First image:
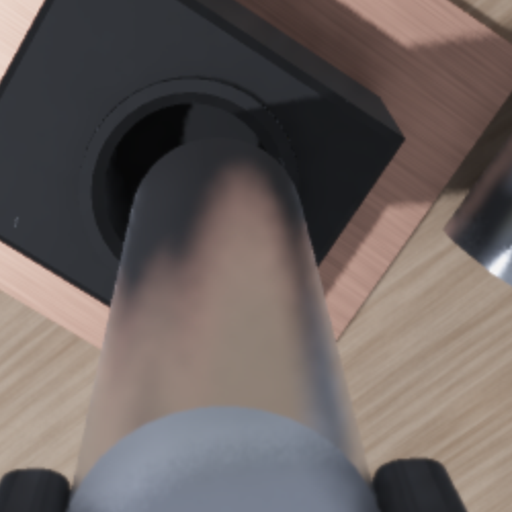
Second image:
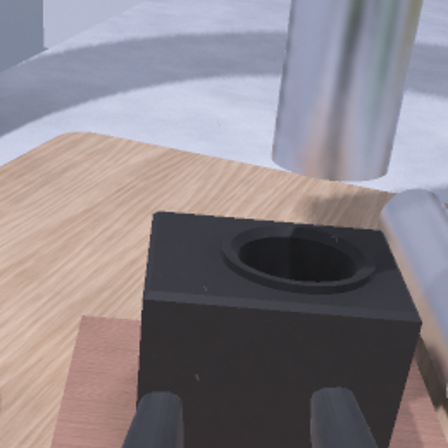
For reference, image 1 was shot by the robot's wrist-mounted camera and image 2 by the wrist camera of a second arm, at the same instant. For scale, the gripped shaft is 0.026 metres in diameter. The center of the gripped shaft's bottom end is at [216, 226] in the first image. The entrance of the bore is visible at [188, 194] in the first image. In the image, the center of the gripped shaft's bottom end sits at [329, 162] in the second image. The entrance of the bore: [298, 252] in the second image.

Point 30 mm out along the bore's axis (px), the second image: [320, 119]
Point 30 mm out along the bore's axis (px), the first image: [186, 240]

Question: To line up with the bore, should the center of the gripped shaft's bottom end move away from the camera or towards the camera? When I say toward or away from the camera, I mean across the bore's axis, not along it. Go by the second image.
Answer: Towards

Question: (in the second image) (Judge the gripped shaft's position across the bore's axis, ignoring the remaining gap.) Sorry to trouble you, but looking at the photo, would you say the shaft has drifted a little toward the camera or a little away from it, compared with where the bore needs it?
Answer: away
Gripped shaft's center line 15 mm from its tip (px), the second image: [341, 90]

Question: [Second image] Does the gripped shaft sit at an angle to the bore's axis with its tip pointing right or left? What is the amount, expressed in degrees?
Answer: 1° right
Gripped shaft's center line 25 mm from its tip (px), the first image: [216, 267]
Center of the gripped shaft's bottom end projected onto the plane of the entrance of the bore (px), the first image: [215, 195]
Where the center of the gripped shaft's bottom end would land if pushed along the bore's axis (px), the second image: [313, 250]
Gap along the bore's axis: 2.1 cm
